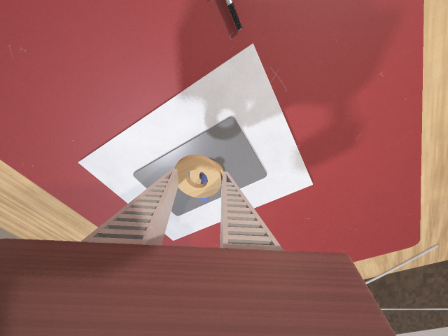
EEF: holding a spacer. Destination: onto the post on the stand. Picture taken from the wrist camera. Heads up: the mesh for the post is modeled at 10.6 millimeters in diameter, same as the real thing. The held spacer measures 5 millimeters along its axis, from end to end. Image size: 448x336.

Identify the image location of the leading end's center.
(198, 175)
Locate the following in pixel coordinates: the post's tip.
(204, 198)
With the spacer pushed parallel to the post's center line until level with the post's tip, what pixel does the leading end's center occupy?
(200, 166)
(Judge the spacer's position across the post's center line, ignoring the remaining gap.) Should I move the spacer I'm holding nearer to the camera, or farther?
I should move it farther.
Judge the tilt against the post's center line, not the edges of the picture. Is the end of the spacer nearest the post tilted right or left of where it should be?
right
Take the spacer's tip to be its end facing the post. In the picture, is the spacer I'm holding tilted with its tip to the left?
No
